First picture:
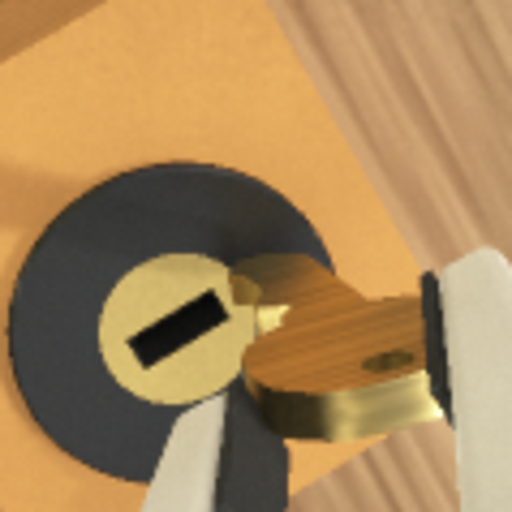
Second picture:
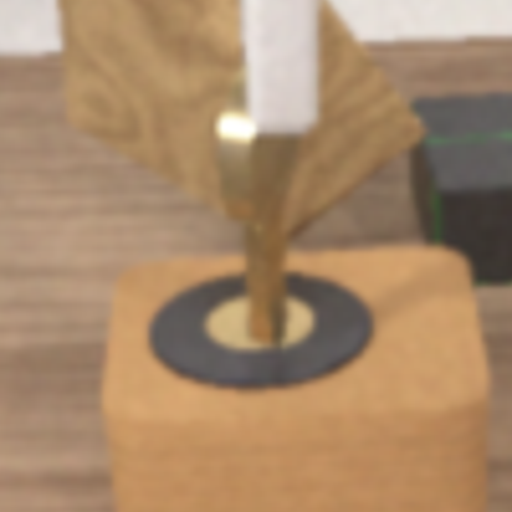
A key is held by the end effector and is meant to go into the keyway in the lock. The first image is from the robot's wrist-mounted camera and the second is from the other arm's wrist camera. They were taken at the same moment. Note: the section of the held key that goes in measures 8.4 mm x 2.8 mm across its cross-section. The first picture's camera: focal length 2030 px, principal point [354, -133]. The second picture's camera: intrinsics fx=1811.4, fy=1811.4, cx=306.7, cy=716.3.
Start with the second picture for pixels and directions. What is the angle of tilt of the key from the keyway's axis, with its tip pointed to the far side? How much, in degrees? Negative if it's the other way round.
10

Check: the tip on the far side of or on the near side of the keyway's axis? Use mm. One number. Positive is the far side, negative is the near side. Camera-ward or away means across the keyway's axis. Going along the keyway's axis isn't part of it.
-9

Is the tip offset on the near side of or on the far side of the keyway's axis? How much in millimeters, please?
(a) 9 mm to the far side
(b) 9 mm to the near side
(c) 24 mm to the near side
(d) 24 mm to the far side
b

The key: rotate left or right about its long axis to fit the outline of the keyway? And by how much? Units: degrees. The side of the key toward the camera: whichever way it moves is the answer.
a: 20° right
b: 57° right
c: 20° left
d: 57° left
a

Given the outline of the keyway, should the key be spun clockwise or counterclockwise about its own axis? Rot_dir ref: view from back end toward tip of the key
Counterclockwise

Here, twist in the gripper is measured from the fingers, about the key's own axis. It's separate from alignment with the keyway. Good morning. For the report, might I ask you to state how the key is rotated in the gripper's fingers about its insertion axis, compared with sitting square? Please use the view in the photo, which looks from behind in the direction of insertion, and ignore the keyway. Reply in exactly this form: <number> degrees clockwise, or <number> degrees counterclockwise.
23 degrees clockwise

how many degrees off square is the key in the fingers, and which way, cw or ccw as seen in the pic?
23° cw
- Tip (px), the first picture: [253, 272]
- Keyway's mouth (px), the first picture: [178, 328]
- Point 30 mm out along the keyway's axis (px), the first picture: [221, 472]
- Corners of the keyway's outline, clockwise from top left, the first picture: [125, 339], [212, 287], [231, 318], [144, 370]
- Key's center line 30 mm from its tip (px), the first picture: [367, 365]
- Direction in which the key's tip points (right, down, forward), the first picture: [-0.34, -0.05, 0.94]
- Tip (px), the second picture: [272, 340]
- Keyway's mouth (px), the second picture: [260, 322]
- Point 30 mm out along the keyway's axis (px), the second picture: [246, 106]
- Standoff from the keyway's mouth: 2 mm
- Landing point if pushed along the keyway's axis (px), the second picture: [273, 354]
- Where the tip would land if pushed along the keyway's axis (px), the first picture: [250, 264]
